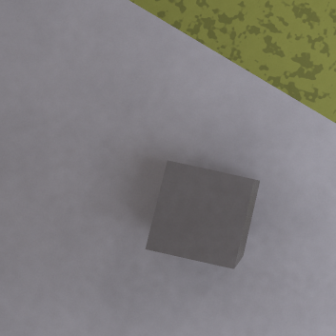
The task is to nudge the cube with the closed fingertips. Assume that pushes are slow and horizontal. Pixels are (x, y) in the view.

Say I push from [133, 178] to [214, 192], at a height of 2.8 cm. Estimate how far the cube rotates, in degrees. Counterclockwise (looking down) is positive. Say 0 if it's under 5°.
-28
